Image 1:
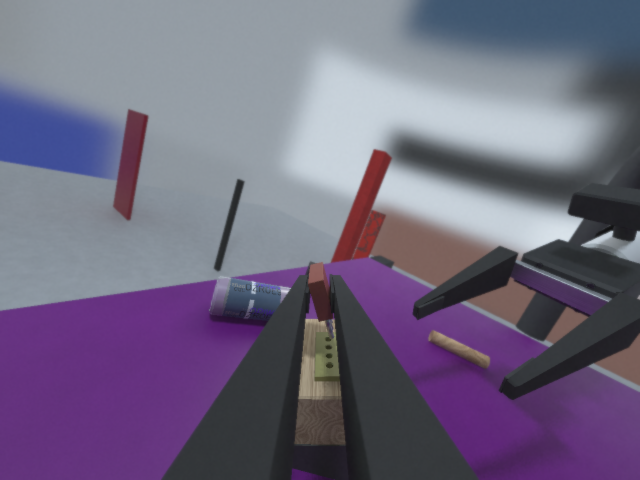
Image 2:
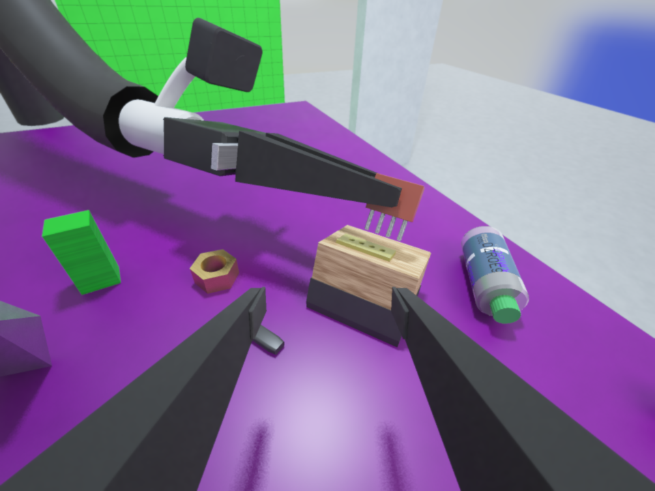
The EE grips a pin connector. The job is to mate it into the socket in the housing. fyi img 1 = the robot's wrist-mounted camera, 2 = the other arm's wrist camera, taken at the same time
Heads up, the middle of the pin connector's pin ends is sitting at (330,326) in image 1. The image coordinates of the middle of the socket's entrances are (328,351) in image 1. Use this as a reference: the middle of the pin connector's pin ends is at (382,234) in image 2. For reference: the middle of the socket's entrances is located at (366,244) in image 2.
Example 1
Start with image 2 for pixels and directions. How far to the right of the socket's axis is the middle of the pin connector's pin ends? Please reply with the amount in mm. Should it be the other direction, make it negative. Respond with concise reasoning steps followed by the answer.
Leading end at (382,234), socket at (366,244)
Gap along the axis ≈ 11.5 mm
Pushed straight in, it lands at (378,249)
Its miss has a component of 12.6 px to the right
Scale that way ≈ 1.4 px/mm
Offset = 12.6 / 1.4 = 9.0 mm
Answer: 9.0

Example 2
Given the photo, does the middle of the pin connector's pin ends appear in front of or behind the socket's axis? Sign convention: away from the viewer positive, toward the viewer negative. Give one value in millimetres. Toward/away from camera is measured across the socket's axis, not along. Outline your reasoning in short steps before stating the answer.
Image 2: leading end at (382,234), socket at (366,244)
Image 1: leading end at (330,326), socket at (328,351)
Let g be the gap along the axis, d the offset away from image 2's camera, and s the offset to the right in image 2
s ≈ 8.9 mm
In image 2 it looks 9.4 mm out along the axis: 0.93 g + 0.36 d - 0.01 s = 9.4
In image 1 it looks 1.0 mm across the axis (right is positive): -0.96 d - 0.27 s = 1.0
Solving: g = 11.6 mm, d = -3.5 mm
Answer: -3.5

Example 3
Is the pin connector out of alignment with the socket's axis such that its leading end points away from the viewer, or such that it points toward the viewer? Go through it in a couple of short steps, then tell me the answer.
If it were straight, the pin connector would be seen about 71° from end-on
It's seen about 86° from end-on
Its rear end leans 86 - 71 = 15° away from the viewer, so its leading end points toward the viewer
Answer: toward
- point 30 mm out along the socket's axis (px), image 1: (329,307)
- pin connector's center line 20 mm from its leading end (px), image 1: (323,298)
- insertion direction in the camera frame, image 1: [-0.01, 0.97, 0.23]
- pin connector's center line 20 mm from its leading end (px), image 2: (391,207)
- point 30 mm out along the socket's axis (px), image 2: (376,205)
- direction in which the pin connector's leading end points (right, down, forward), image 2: [-0.30, 0.94, 0.14]
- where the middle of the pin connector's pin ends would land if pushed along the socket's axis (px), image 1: (330,341)

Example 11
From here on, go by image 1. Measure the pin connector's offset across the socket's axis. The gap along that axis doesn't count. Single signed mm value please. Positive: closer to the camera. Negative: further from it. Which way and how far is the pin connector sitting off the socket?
-9.6

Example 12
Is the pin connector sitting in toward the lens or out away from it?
out
